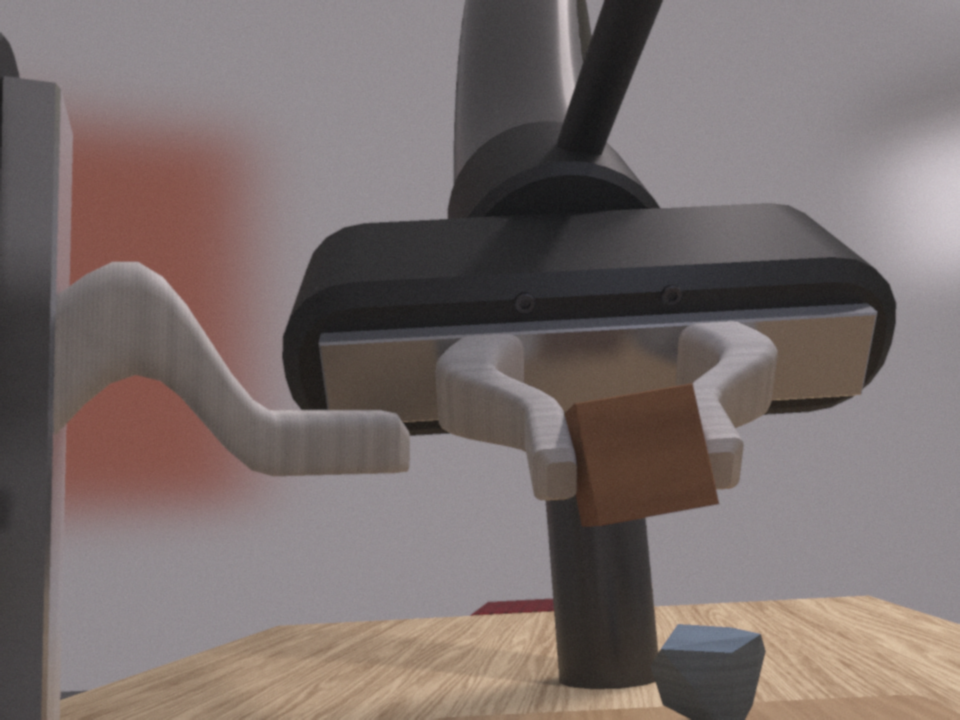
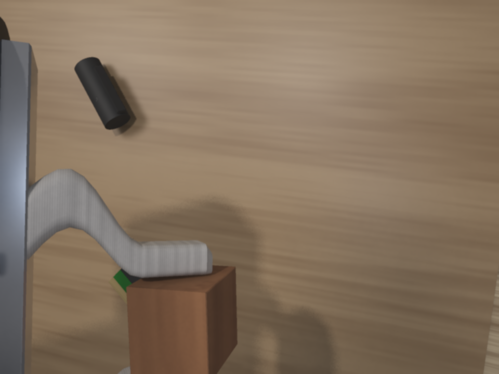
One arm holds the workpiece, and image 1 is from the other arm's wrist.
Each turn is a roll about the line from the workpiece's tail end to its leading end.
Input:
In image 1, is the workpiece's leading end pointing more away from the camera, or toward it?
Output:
toward

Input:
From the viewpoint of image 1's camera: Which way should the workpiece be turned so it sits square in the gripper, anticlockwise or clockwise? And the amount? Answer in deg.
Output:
6 degrees clockwise
